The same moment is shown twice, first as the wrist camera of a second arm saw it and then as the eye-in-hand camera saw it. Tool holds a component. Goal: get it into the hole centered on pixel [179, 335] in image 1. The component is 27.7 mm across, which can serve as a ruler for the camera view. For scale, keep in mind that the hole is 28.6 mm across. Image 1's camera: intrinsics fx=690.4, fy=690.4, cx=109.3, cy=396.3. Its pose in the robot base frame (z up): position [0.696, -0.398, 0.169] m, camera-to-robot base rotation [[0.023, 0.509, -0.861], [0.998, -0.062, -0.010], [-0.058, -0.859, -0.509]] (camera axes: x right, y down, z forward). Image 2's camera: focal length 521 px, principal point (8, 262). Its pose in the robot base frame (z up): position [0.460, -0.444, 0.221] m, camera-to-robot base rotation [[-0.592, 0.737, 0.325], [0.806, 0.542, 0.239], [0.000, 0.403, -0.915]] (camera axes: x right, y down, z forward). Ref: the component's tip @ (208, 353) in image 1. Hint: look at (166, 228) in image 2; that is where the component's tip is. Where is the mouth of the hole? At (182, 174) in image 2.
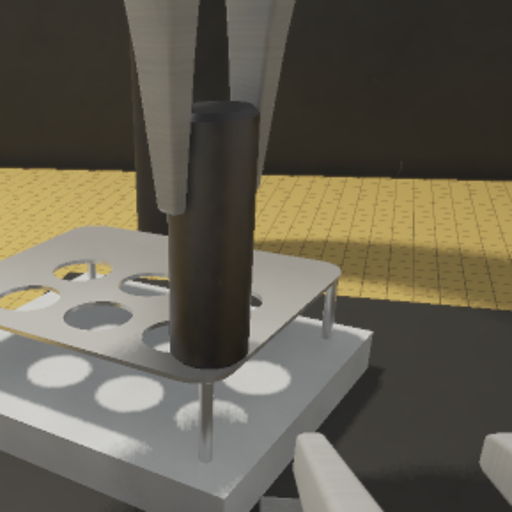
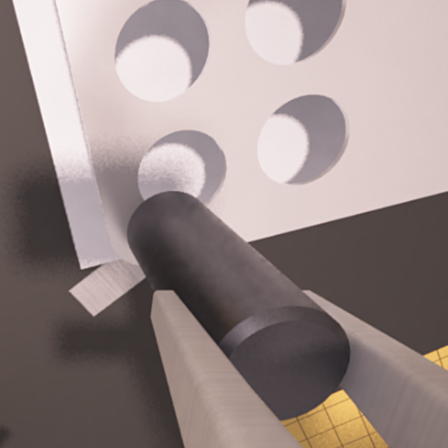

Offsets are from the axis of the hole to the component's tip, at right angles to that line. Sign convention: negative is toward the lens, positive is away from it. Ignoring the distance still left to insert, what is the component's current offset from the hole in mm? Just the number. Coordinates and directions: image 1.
-15.4

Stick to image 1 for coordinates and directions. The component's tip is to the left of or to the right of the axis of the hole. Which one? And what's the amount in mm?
right, 10.9 mm

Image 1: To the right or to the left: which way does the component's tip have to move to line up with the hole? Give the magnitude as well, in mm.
left, 10.9 mm
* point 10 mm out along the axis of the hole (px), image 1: (179, 310)
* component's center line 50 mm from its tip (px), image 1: (211, 214)
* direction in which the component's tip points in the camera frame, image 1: [0.06, 0.86, 0.51]
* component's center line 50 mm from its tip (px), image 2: (221, 297)
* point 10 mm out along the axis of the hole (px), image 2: (191, 182)
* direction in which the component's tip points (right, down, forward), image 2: [0.00, -0.40, 0.92]
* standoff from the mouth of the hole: 0.1 mm
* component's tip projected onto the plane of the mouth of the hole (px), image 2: (166, 228)
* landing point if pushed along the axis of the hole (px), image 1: (208, 354)

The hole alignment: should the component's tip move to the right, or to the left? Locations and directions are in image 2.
right

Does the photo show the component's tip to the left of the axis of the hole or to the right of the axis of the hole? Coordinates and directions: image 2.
left
